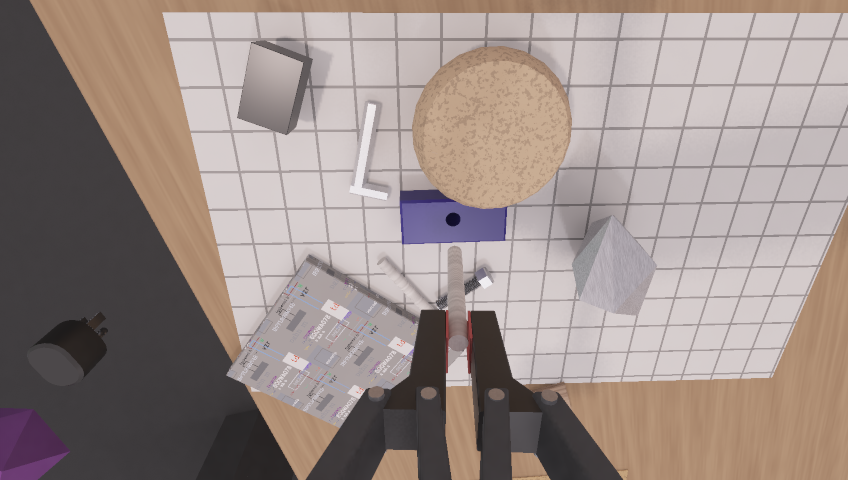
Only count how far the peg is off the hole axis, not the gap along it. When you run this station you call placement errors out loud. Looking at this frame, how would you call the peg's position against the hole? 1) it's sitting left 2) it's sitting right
1
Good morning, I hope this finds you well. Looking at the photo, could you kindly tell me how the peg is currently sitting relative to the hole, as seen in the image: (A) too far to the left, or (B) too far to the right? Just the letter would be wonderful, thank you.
A
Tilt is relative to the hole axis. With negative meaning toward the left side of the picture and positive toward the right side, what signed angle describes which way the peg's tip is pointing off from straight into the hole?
+4°
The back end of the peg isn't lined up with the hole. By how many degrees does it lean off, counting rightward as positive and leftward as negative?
-4°
